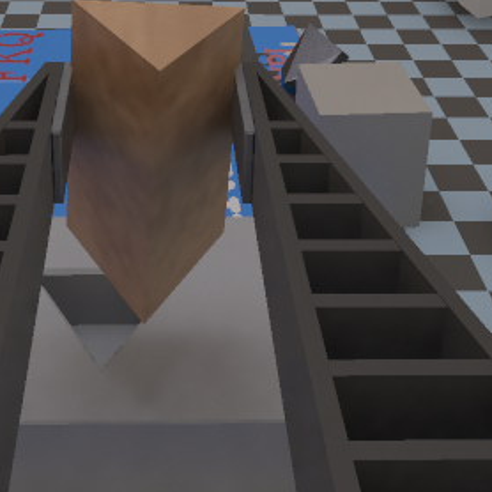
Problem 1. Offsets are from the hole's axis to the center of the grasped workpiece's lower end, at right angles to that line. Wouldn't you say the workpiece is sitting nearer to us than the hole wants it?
Yes

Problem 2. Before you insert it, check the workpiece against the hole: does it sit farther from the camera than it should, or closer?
Closer

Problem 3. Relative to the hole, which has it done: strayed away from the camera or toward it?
toward

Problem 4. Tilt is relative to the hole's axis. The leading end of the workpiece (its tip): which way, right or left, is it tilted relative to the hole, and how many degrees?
Left, 3°

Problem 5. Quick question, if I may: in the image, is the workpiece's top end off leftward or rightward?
It is off 3° rightward.

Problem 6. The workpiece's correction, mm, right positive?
-7 mm
